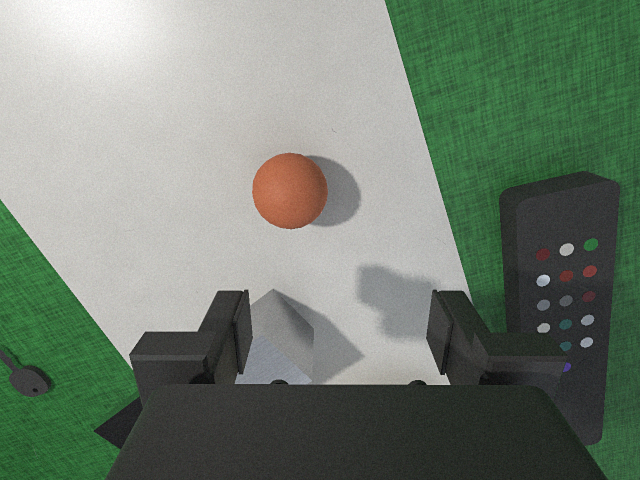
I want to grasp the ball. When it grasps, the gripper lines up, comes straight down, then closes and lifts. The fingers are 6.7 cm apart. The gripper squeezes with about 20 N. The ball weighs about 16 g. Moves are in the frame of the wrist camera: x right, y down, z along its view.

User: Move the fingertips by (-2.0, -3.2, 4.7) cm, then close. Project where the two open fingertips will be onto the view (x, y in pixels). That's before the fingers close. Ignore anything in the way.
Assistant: (229, 232) and (362, 232)

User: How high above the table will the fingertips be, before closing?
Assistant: 2.3 cm

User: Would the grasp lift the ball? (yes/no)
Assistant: no
